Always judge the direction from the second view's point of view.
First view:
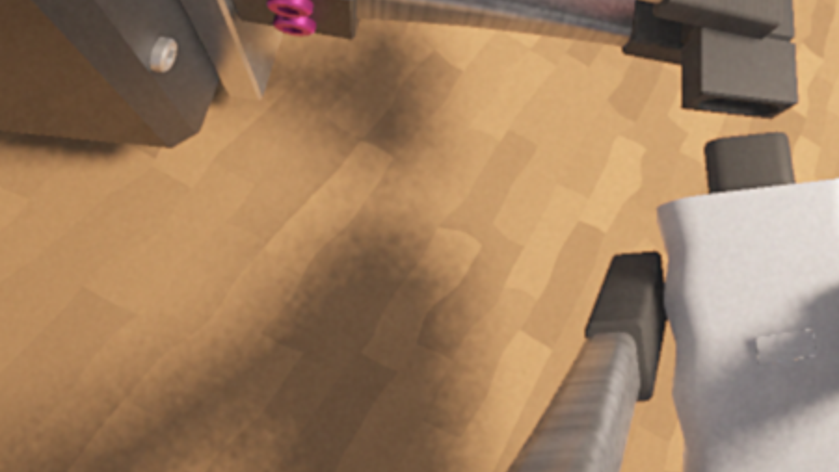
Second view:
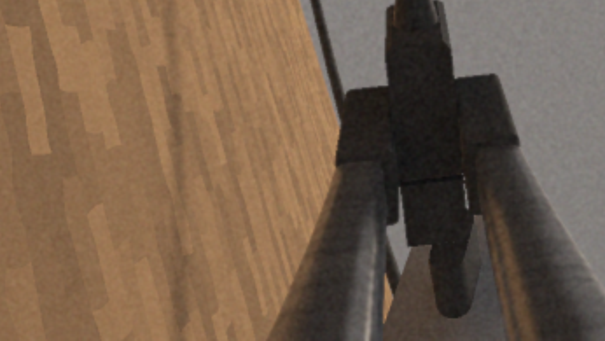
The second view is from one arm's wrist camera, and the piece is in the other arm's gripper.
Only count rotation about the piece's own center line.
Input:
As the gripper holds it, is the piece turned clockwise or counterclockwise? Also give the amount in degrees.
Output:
counterclockwise, 9 deg
